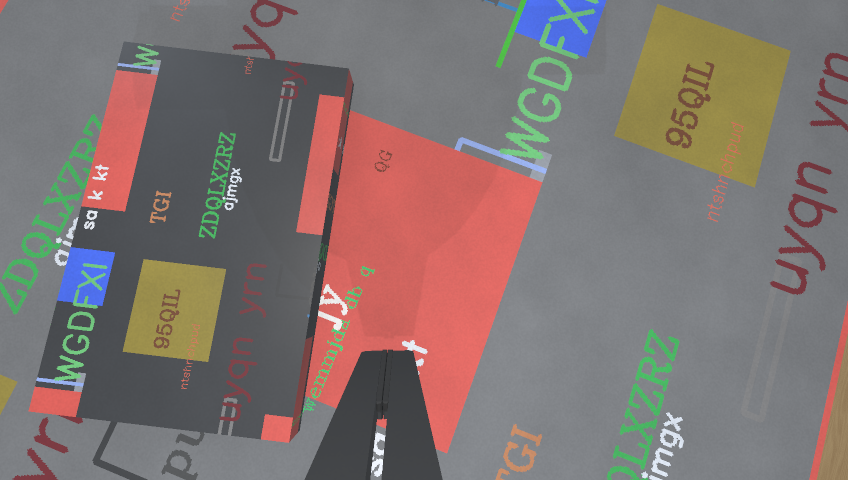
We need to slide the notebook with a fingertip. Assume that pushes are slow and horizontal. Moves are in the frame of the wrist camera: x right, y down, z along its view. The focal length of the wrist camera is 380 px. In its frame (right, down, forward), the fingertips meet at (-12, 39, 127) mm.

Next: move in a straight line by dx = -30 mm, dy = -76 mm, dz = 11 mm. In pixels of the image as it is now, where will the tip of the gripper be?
(307, 136)

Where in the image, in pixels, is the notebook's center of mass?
(209, 230)

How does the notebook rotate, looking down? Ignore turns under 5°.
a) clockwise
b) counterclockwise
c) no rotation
b
